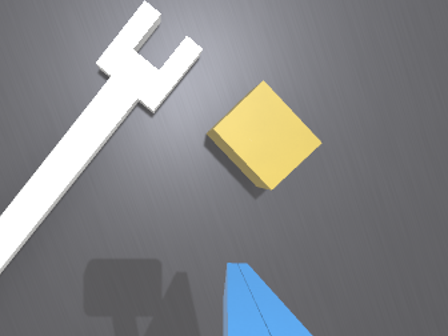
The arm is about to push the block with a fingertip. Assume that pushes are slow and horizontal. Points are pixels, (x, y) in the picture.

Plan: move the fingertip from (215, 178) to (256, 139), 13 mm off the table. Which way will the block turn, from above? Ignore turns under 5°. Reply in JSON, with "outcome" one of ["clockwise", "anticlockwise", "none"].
{"outcome": "none"}
